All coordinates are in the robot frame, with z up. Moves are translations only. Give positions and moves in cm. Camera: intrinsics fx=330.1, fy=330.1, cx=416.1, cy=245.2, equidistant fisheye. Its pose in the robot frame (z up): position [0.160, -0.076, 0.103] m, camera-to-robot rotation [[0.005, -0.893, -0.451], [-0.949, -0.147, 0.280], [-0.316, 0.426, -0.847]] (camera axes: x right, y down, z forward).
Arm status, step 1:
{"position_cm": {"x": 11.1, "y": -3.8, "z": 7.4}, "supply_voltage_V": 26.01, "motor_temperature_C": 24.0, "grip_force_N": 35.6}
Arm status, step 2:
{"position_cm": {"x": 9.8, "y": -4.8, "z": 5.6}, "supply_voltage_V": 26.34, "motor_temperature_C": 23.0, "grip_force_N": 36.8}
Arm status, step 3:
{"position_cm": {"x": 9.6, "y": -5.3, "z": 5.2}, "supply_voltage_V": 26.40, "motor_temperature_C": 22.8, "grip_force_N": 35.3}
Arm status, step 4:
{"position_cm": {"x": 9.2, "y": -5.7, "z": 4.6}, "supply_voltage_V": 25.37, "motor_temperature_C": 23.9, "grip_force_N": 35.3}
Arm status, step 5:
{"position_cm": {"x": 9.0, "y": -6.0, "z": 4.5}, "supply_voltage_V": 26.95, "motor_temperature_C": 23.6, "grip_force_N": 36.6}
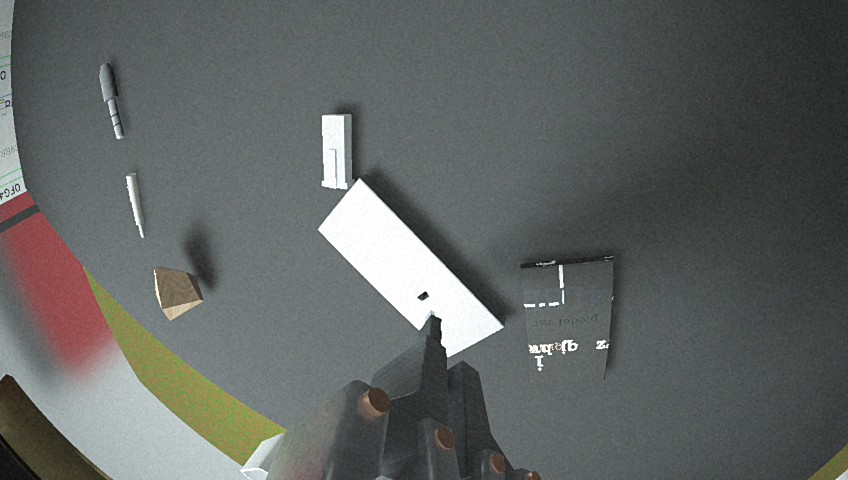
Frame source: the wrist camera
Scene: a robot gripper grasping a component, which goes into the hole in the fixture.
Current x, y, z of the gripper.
{"x": 9.0, "y": -6.0, "z": 4.5}
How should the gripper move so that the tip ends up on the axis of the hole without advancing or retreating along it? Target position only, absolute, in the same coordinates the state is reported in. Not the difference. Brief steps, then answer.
Now at {"x": 9.0, "y": -6.0, "z": 4.5}
Move by {"x": -0.2, "y": 0.6, "z": 0.0}
x: 9.0 - 0.2 = 8.8
y: -6.0 + 0.6 = -5.4
z: 4.5 + 0.0 = 4.5
Answer: {"x": 8.8, "y": -5.4, "z": 4.5}
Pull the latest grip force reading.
36.6 N
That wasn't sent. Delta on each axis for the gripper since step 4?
{"x": -0.2, "y": -0.3, "z": -0.1}
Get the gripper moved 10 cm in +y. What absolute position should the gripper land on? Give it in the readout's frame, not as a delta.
{"x": 9.0, "y": 4.0, "z": 4.5}
